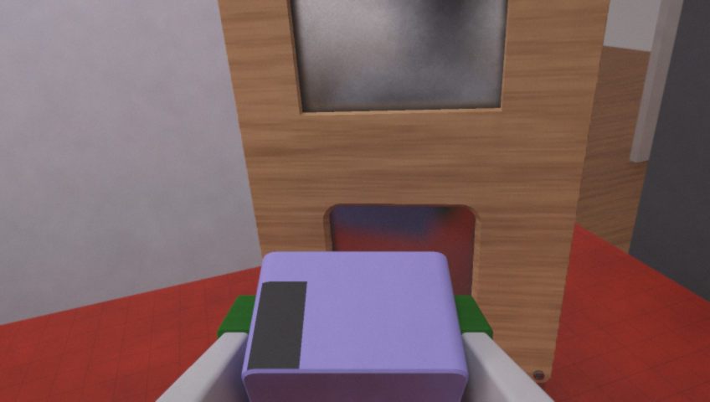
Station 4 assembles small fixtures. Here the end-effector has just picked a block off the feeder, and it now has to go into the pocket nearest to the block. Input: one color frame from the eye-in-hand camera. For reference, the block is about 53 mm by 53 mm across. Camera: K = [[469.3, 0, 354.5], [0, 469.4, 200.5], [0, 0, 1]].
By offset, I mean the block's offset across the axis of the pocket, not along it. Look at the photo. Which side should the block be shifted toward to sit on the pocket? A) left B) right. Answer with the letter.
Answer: B
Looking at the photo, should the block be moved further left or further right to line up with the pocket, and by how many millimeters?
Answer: Further right, 14.5 mm
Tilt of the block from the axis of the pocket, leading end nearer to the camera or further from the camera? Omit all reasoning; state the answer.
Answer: Nearer
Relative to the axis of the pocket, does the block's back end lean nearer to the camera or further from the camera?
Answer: Further
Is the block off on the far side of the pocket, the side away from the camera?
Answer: No
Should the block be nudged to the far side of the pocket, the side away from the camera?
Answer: Yes
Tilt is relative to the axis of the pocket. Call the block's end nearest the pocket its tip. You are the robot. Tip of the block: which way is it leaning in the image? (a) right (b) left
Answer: b
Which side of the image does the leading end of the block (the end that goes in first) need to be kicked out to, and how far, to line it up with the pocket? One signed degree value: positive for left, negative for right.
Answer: -10°
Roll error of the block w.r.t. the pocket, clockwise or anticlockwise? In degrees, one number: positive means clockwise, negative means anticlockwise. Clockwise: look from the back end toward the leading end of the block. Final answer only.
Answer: 5
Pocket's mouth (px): (401, 271)
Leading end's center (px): (354, 304)
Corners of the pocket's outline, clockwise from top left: (325, 207), (477, 208), (470, 330), (337, 323)
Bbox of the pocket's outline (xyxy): [325, 207, 477, 330]
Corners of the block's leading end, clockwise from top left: (264, 251), (445, 251), (426, 346), (283, 346)
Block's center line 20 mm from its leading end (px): (354, 362)
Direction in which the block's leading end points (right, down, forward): [0.00, -0.68, 0.73]
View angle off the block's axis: 55 deg
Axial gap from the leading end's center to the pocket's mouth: 41.9 mm
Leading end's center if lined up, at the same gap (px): (393, 342)
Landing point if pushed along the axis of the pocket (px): (370, 238)
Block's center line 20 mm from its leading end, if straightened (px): (344, 349)
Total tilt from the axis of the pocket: 19 deg
